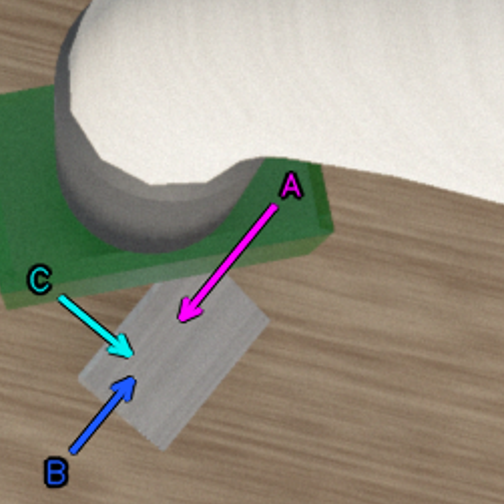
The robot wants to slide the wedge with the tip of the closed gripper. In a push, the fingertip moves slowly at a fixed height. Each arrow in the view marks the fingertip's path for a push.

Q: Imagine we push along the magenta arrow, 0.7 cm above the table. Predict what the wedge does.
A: It slides along with almost no turn.
